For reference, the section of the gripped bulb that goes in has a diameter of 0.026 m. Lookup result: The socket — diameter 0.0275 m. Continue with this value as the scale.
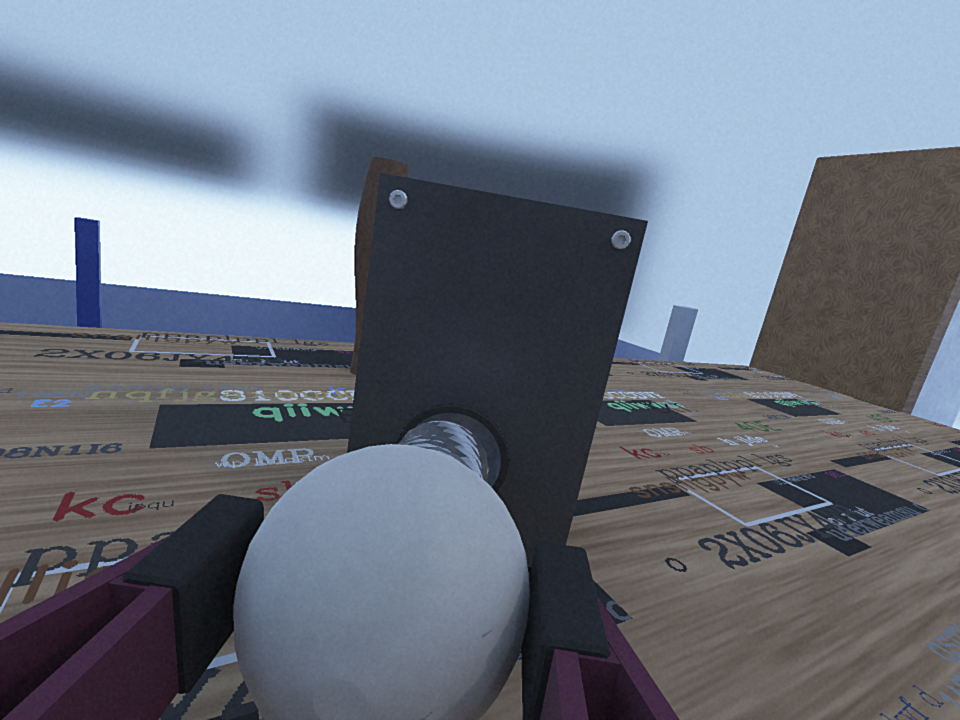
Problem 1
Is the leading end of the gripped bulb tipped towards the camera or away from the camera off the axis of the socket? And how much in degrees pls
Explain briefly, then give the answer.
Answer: Leading end at (441, 464)
50 mm back along its center line: (396, 571)
If it were straight, that would be at (396, 595)
The difference has a component of 22.0 px towards the camera
At about 5.19 px/mm, that's 22.0 / 5.19 = 4.2 mm
Its tail end leans asin(4.2 / 50) = 5° that way, so its leading end points away from the camera
=> away, 5 degrees

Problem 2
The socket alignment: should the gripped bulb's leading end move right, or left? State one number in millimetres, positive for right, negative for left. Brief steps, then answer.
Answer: Leading end at (441, 464), socket at (451, 459)
Gap along the axis ≈ 3.8 mm
Pushed straight in, it lands at (443, 458)
Its miss has a component of 8.1 px left
Scale that way ≈ 3.59 px/mm
Offset = 8.1 / 3.59 = 2.3 mm
=> 2.3

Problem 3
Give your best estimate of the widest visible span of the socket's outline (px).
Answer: 98 px

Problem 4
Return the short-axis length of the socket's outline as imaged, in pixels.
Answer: 90 px

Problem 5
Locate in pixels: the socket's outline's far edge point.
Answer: (437, 501)

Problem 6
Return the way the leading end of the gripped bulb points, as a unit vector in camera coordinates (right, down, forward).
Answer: [0.07, -0.14, 0.99]
